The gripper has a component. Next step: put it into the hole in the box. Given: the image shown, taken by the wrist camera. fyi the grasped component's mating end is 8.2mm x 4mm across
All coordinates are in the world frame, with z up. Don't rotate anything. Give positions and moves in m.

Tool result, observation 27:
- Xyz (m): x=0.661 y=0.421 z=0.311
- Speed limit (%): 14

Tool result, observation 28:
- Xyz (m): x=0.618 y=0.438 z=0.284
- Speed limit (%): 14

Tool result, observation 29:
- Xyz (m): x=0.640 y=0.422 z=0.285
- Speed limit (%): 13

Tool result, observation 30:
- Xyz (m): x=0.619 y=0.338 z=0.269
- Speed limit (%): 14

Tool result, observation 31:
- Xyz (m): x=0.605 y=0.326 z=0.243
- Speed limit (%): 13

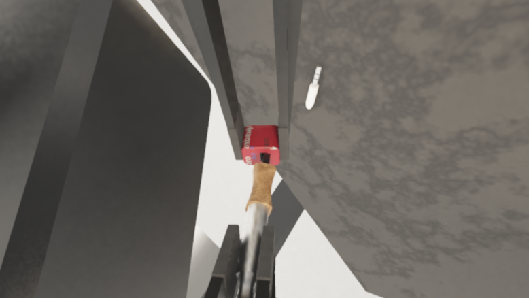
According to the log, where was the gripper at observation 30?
x=0.619 y=0.338 z=0.269
